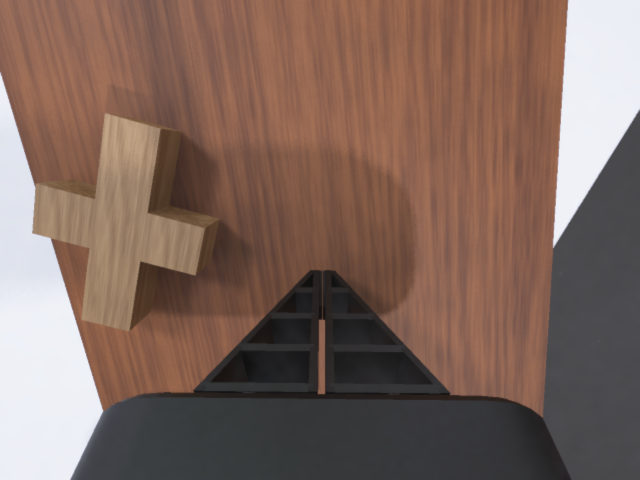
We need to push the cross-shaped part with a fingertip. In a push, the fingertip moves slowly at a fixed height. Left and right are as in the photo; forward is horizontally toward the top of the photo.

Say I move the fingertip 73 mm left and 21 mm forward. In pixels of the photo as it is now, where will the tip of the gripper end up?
[135, 227]

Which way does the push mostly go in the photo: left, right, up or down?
left

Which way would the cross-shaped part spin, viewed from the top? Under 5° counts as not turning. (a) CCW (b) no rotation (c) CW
b
